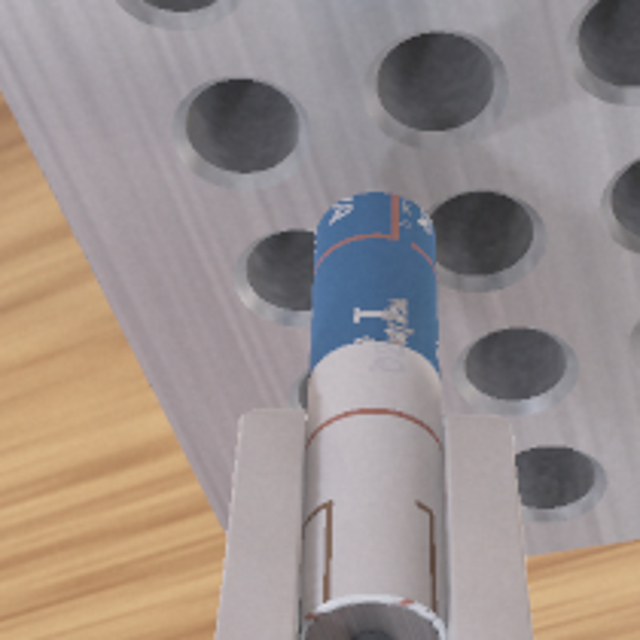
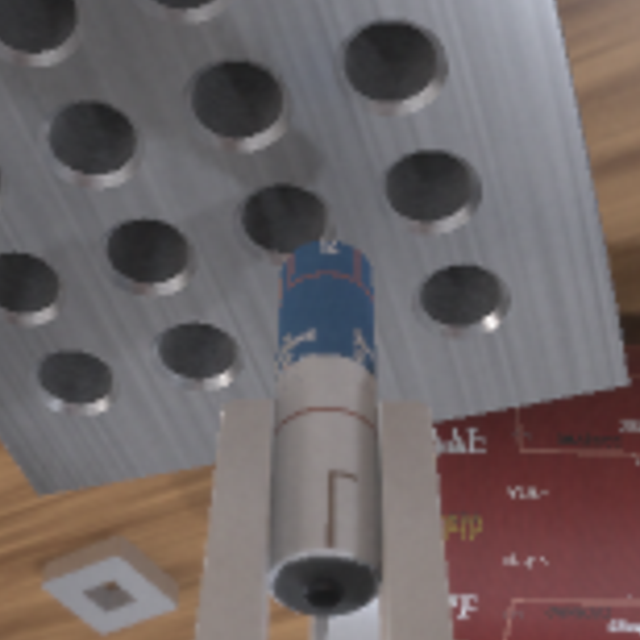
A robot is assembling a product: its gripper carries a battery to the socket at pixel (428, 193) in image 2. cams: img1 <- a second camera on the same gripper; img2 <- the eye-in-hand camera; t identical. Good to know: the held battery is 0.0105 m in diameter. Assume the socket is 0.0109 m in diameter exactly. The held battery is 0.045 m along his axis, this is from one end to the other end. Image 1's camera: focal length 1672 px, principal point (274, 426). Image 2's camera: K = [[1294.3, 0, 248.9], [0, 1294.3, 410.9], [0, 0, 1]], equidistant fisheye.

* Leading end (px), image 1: (375, 236)
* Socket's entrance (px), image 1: (242, 134)
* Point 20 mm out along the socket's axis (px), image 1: (228, 274)
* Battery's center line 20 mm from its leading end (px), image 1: (374, 399)
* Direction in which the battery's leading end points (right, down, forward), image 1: [0.05, -0.72, 0.69]
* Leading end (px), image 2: (326, 273)
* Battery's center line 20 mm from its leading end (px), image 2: (326, 398)
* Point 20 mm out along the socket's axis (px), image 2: (439, 300)
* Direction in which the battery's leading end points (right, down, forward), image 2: [0.05, -0.72, 0.69]
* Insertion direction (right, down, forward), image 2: [0.05, -0.72, 0.69]
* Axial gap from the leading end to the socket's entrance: 15 mm
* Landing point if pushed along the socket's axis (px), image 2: (326, 195)
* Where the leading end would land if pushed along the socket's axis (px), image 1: (375, 132)
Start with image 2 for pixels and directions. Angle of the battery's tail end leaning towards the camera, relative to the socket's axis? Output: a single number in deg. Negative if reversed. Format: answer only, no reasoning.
0.0
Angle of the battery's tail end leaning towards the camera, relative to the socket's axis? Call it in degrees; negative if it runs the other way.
0.0
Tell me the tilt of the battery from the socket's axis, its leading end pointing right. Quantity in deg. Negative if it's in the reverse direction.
0.0
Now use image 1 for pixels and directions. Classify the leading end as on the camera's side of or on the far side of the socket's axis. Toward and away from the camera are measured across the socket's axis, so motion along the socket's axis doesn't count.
Camera's side
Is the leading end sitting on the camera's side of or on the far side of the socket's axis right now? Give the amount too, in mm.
1 mm to the camera's side
